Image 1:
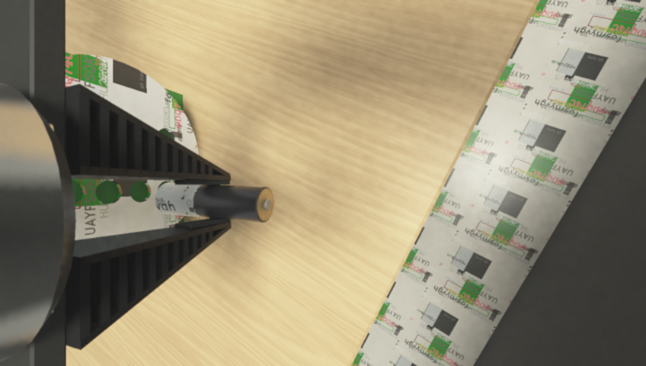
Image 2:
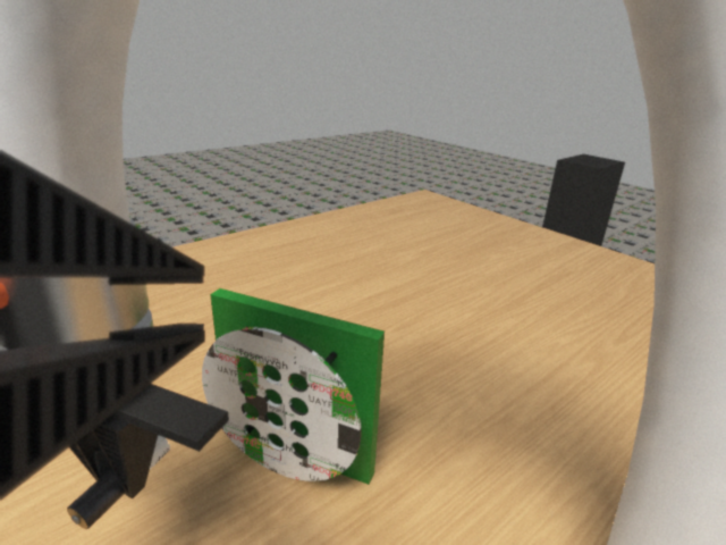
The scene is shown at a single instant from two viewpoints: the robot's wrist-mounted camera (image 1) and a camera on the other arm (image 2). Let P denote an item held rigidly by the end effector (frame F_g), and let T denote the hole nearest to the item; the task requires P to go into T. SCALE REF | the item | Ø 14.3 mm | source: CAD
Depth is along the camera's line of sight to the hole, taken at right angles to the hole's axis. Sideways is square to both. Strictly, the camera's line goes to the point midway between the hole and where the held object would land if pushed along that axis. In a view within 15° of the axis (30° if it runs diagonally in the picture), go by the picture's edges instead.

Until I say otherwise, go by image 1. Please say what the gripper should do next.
Swing the item's tail end 3° toward the top of the picture and 4° toward the viewer, pivoting on its tip. Shift the item 3 mm toward the top of the picture. Then slide it straight in.
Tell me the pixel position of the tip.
(168, 198)
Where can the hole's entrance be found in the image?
(69, 192)
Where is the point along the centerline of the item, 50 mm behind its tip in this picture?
(266, 204)
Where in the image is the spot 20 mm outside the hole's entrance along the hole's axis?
(92, 192)
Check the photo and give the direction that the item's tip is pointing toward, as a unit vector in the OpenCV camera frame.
[-0.95, -0.03, 0.30]
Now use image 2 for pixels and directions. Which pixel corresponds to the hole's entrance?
(246, 366)
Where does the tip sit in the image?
(160, 441)
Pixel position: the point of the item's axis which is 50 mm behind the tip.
(77, 518)
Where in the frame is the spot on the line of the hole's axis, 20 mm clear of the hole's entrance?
(227, 383)
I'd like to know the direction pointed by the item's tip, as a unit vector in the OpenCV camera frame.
[0.44, -0.44, 0.78]
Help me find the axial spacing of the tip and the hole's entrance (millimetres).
74 mm
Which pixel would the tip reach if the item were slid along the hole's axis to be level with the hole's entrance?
(242, 365)
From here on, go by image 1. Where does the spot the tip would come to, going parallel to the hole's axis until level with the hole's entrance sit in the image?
(70, 198)
